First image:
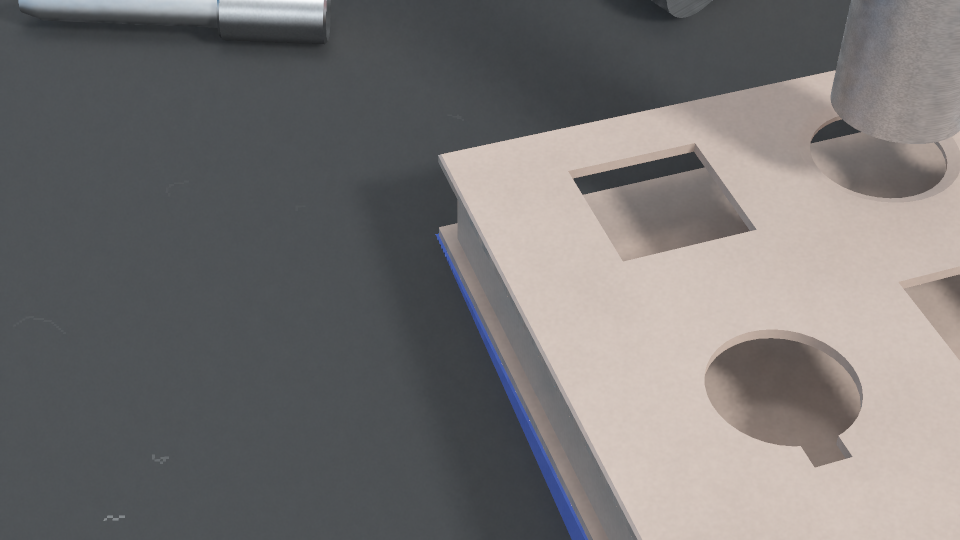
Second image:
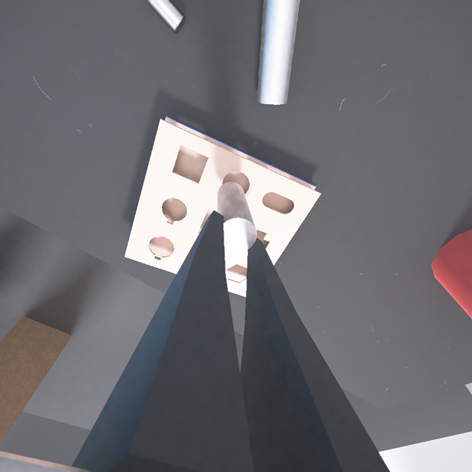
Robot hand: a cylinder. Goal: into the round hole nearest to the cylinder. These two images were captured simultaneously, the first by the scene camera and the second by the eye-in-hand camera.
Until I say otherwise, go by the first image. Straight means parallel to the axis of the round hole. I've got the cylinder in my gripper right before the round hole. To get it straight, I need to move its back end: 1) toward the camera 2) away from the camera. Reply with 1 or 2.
1
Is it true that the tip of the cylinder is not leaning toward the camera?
No
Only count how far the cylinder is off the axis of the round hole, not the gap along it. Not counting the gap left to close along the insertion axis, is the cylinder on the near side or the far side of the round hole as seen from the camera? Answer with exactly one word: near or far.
near
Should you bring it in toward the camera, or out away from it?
Out away from it
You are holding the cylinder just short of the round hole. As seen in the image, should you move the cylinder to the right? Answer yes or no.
No
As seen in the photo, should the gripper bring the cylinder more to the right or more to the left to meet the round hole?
It should bring it more to the left.
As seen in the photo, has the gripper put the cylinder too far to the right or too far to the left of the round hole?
It has put it too far to the right.
